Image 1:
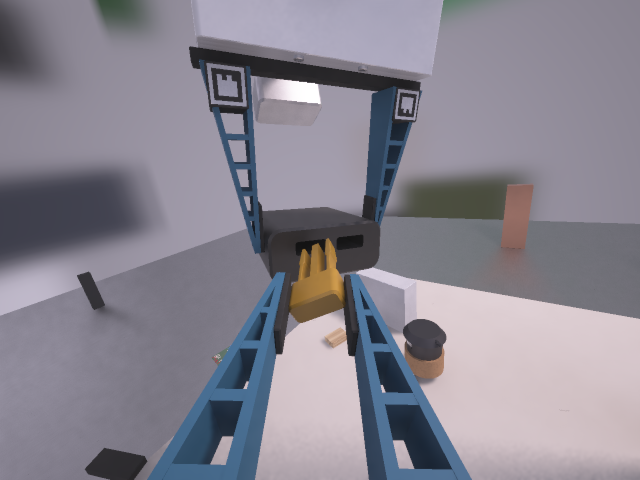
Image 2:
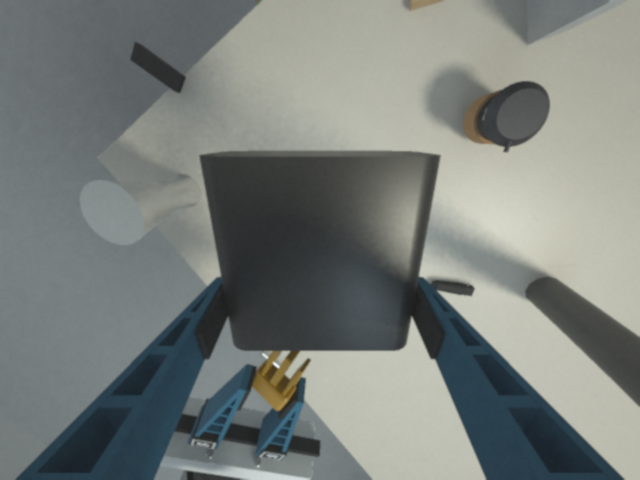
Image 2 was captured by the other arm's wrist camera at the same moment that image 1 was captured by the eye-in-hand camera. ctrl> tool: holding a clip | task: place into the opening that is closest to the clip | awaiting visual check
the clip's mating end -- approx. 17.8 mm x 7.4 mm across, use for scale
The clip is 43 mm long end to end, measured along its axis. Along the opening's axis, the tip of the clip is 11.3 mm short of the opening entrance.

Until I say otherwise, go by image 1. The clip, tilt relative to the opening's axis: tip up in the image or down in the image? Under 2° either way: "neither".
Up

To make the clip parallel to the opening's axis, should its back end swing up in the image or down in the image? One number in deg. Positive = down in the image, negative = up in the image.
-14
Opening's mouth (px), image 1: (311, 247)
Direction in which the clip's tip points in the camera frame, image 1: [0.01, -0.49, 0.87]
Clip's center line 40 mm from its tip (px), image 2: (270, 388)
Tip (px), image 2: (293, 354)
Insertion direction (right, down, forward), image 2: [0.00, -0.92, -0.39]
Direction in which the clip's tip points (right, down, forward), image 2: [0.37, -0.73, -0.57]
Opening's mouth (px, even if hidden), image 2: (292, 331)
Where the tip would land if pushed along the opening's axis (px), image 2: (292, 334)

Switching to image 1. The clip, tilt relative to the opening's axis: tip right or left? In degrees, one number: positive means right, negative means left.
+22

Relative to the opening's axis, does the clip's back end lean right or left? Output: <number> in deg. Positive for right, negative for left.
-22
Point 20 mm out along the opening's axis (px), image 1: (324, 257)
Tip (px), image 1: (318, 249)
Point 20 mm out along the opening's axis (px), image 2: (294, 364)
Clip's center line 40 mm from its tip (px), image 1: (316, 302)

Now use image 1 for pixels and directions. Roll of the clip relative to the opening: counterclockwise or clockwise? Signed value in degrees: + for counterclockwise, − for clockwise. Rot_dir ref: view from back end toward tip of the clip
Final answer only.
+29

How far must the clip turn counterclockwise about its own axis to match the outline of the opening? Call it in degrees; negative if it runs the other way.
-29

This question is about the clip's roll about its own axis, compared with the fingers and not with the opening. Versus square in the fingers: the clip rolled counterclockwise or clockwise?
Counterclockwise
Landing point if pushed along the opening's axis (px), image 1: (311, 243)

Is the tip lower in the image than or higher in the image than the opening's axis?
Higher

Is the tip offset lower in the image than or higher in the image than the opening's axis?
Higher

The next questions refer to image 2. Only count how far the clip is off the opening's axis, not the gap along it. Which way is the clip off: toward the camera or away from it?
Toward the camera, 2.0 mm.

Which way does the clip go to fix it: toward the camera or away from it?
Away from the camera, 2.0 mm.

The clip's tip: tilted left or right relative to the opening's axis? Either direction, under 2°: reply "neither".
Right

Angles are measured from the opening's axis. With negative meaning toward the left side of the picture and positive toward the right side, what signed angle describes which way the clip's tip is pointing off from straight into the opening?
+19°

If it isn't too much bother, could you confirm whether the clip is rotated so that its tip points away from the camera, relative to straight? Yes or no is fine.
No

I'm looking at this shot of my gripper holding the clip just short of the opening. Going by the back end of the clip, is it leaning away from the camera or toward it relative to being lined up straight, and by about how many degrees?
Away from the camera, 18°
